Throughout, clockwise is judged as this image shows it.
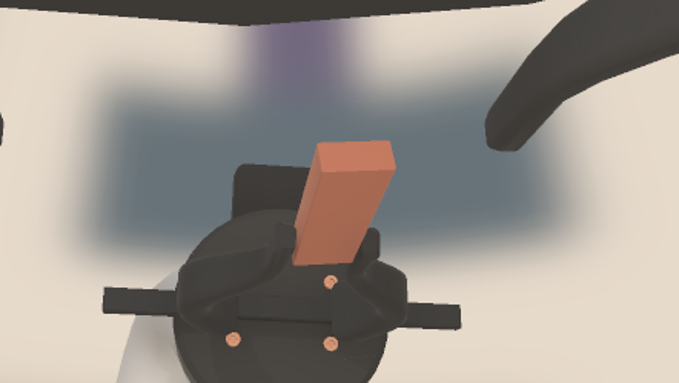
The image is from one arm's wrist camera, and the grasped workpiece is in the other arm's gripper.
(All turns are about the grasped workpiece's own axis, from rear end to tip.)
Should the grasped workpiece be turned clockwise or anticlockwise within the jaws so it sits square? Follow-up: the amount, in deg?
7° clockwise
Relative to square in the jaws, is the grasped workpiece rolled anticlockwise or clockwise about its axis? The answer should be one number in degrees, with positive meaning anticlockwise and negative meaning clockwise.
7
